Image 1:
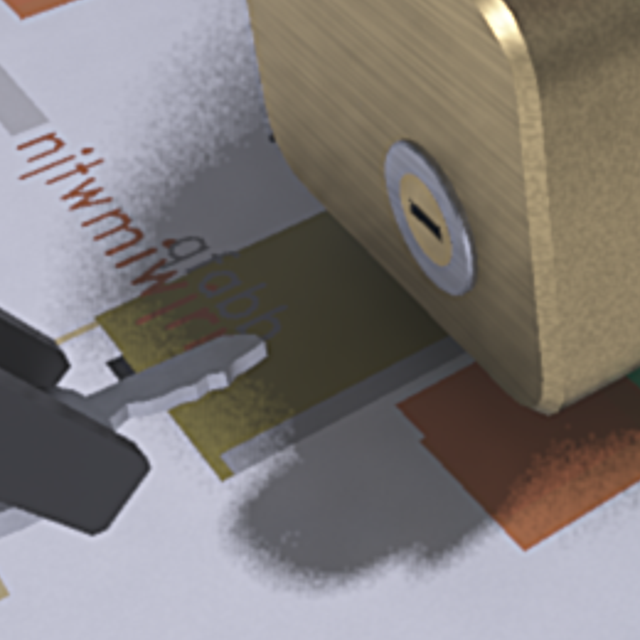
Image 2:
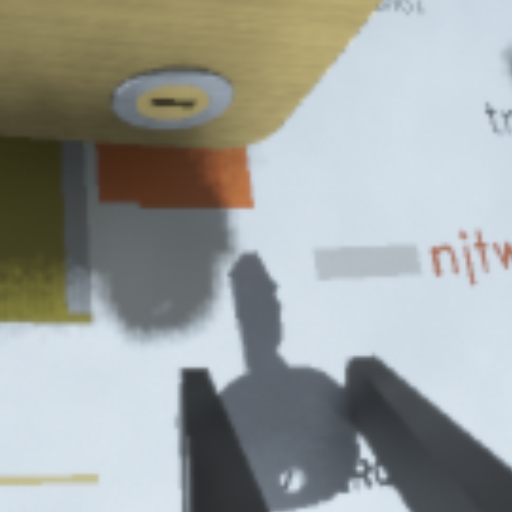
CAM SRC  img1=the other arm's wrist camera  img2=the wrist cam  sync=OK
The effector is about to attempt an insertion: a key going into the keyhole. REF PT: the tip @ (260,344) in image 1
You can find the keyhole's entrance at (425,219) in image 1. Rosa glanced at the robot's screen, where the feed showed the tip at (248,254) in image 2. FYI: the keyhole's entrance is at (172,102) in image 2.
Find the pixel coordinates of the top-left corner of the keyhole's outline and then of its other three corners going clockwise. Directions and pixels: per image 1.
(408,196), (440,227), (442,243), (410,212)
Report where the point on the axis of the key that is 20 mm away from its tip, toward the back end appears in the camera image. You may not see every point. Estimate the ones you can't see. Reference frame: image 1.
(112,411)
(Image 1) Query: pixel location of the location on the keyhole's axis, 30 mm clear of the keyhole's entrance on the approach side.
(229,309)
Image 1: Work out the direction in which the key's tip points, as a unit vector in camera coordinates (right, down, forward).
[0.77, -0.29, 0.57]
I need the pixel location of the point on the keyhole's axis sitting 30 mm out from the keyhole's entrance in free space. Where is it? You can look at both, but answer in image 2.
(183,253)
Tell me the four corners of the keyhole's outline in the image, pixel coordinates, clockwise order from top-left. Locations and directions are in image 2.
(151,97), (197,100), (192,107), (148,104)
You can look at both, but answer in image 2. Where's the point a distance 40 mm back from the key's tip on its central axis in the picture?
(289,474)
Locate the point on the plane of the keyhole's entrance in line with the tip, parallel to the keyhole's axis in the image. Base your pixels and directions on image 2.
(232,101)
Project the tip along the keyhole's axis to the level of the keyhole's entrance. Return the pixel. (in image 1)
(466,248)
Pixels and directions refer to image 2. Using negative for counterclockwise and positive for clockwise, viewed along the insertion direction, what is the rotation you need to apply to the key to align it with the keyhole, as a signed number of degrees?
+9°
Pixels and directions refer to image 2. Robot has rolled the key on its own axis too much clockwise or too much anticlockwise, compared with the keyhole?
anticlockwise
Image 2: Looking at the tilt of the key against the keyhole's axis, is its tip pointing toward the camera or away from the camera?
Away
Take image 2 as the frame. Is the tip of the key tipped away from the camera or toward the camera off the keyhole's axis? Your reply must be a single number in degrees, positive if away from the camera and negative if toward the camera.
3
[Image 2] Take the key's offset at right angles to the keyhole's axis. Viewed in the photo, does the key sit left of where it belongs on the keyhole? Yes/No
No
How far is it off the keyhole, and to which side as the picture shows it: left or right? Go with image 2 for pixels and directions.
11 mm to the right
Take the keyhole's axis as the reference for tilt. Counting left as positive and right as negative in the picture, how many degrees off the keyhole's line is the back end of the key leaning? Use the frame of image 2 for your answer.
-6°
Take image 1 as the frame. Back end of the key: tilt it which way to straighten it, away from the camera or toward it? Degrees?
Away from the camera, 6°
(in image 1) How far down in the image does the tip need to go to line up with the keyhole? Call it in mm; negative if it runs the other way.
-6
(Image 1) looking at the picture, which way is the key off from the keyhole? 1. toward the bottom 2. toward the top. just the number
1
